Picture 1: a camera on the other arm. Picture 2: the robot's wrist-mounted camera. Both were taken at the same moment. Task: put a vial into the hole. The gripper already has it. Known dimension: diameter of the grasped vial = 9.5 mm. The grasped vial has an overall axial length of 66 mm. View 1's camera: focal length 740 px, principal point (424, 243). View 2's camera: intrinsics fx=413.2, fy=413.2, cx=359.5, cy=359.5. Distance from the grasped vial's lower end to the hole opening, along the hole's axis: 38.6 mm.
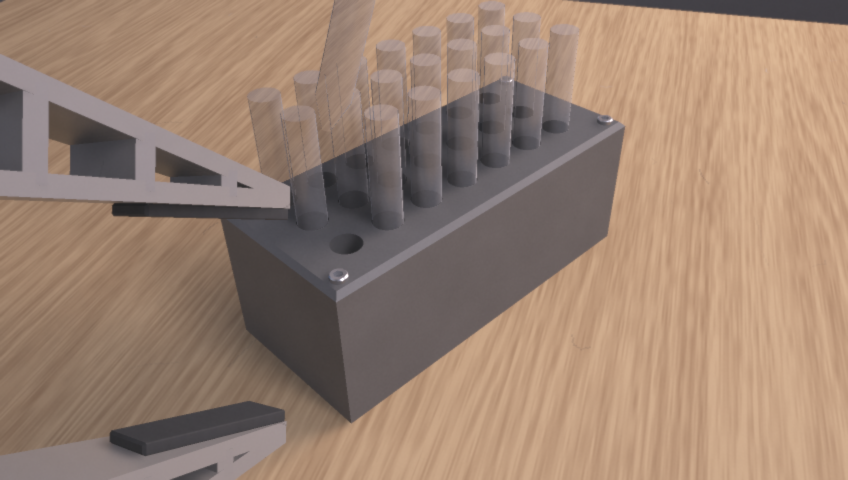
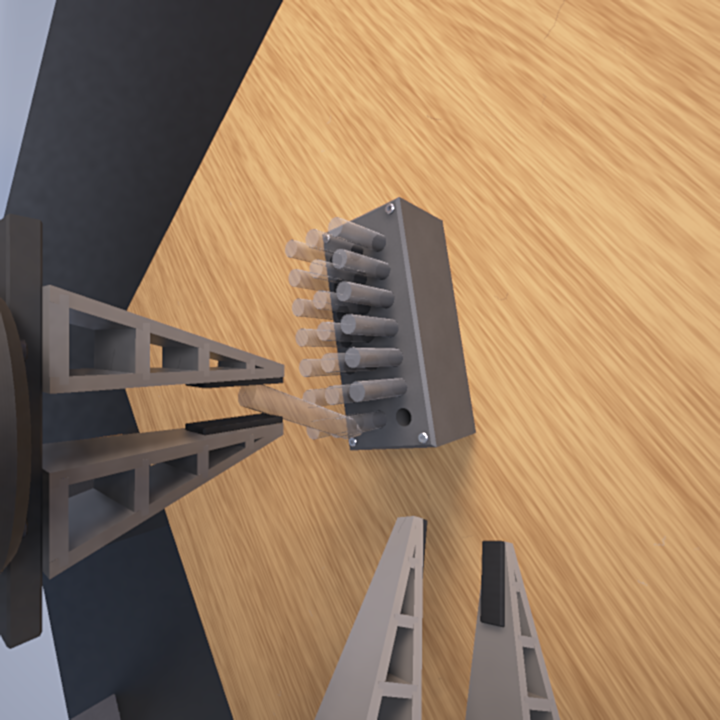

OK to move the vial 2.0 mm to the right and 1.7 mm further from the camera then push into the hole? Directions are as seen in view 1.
Not yet. Tilt the vial's back end 17.9 degrees to the left and 9.0 degrees nearer to the camera, pivoting on its tip. Then make that move, and push it straight in.
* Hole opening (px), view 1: (346, 243)
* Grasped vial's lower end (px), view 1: (326, 129)
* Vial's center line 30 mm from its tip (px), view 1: (352, 13)
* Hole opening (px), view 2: (403, 417)
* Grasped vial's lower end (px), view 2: (359, 432)
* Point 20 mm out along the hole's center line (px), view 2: (381, 421)
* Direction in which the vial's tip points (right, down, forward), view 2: [0.59, 0.33, 0.74]
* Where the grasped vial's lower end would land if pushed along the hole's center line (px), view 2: (404, 422)
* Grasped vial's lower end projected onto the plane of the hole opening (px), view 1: (339, 248)
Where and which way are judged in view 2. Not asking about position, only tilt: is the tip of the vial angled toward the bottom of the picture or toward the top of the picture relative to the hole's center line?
Down
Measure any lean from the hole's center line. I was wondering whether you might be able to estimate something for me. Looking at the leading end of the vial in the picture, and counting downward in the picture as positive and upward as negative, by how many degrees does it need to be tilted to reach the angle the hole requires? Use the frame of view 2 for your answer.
-19.2°
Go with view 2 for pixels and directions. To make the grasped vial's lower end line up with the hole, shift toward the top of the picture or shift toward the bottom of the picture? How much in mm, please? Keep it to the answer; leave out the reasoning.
Up, 2.6 mm
